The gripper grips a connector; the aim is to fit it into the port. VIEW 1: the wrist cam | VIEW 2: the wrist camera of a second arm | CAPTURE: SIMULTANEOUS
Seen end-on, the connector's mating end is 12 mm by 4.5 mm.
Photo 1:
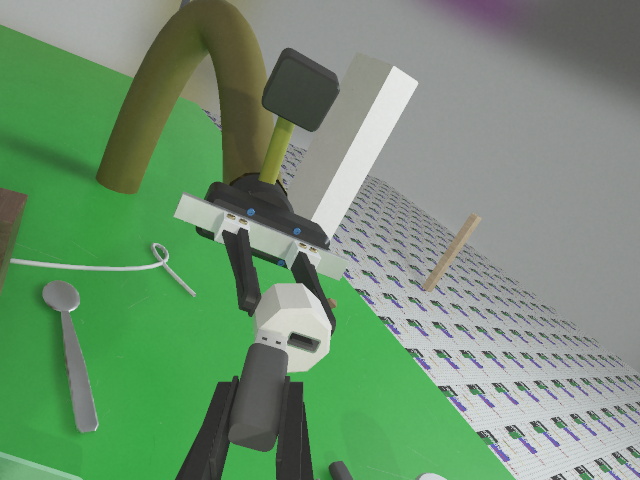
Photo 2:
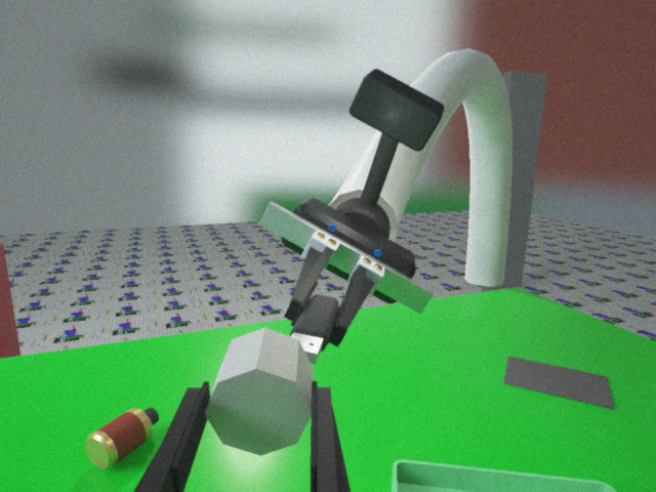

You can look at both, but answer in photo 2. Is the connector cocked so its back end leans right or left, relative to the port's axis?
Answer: Right
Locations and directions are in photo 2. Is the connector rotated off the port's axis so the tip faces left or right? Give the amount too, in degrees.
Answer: Left, 11.7°
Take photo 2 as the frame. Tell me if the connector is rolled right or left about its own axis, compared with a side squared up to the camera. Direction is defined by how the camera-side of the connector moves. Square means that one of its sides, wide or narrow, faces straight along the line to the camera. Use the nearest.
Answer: Left
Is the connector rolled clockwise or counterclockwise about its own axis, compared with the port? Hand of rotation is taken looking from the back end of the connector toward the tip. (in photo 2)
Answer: Counterclockwise
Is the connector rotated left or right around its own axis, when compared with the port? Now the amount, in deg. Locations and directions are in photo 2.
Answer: Right, 7.6°
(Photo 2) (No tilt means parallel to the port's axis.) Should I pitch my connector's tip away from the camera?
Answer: Yes.
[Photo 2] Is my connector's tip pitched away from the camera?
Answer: No.
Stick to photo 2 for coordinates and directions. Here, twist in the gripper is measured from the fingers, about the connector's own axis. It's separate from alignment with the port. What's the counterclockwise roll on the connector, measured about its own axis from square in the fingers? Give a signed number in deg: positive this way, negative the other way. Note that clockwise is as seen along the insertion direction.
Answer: -19.1
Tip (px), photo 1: [271, 337]
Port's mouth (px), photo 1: [303, 342]
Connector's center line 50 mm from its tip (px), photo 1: [252, 437]
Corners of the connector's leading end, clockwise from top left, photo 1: [258, 327], [287, 337], [284, 346], [254, 337]
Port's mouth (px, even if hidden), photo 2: [258, 361]
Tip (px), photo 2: [300, 355]
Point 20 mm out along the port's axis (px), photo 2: [265, 331]
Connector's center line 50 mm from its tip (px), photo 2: [324, 303]
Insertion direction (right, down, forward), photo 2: [0.02, 0.34, -0.94]
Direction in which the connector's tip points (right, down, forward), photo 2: [-0.18, 0.25, -0.95]
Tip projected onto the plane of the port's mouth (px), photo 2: [300, 361]
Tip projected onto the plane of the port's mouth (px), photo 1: [270, 332]
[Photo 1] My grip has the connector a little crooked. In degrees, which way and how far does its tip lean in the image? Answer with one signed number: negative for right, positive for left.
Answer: -11.8°
